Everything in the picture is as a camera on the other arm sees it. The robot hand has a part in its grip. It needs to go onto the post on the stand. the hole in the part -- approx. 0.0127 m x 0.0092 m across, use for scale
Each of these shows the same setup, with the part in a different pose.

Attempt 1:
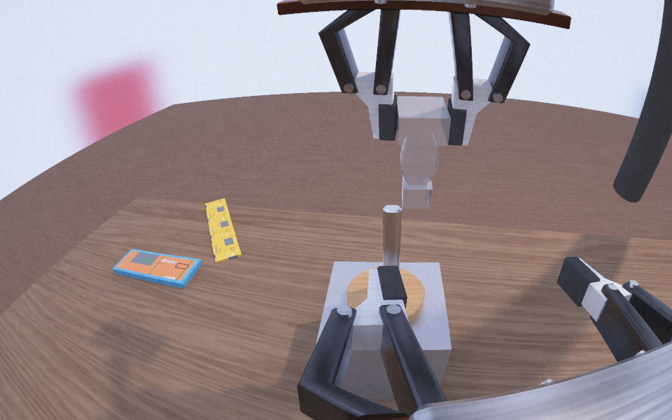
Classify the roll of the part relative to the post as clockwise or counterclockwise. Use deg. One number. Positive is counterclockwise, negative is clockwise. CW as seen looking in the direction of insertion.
0

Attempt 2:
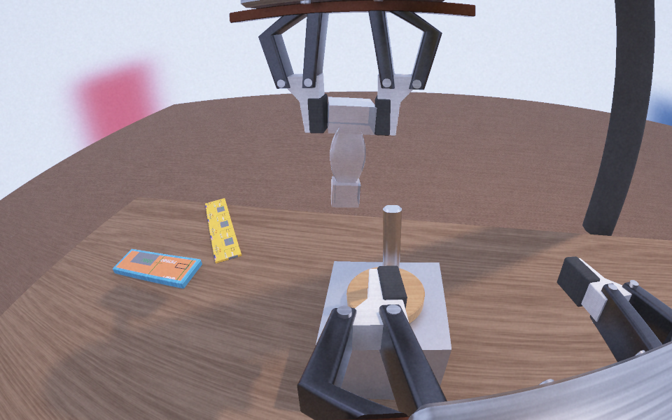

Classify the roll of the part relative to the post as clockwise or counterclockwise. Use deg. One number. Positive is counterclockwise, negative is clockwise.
11

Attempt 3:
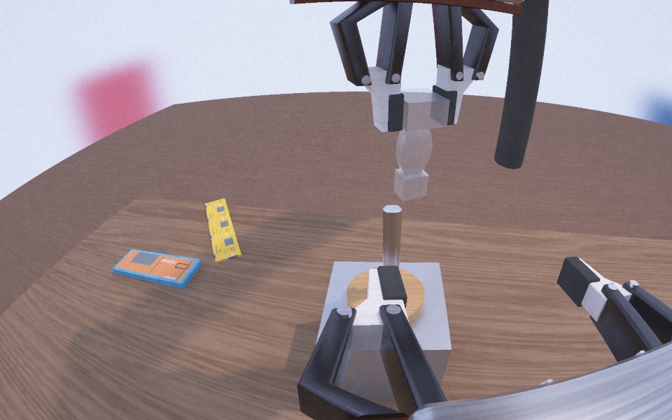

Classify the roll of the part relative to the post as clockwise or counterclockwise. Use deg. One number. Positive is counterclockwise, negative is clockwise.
25

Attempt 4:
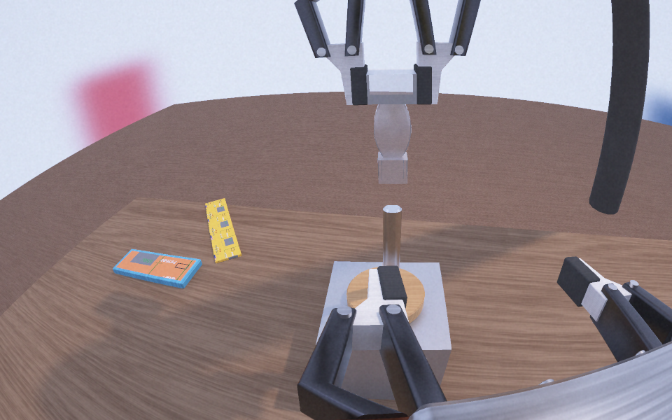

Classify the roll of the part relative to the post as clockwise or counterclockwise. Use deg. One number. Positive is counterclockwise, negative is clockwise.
0

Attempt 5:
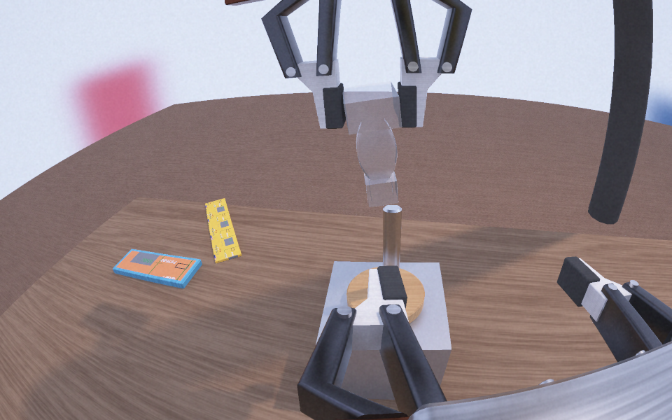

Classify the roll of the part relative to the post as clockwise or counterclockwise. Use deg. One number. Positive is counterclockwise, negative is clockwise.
7

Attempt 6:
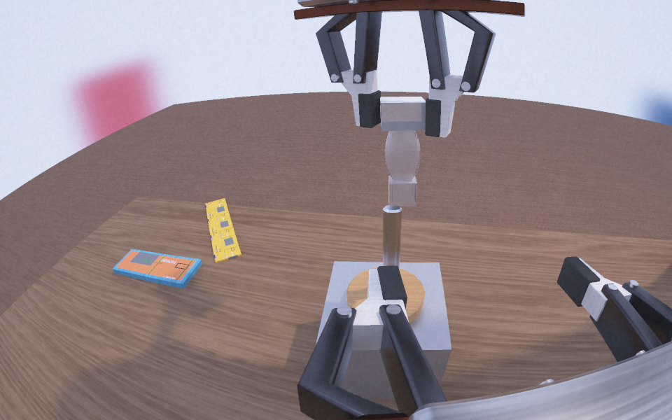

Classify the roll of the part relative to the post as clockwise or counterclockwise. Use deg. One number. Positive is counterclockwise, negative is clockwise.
2

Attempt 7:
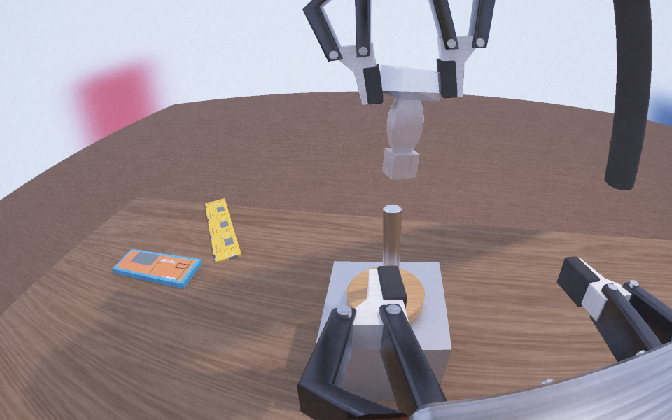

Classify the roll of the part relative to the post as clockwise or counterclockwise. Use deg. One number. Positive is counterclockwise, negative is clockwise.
27

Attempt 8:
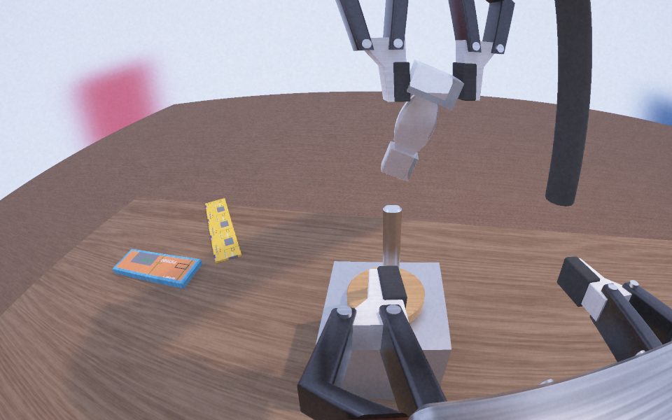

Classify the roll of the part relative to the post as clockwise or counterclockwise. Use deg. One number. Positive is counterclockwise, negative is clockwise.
-1
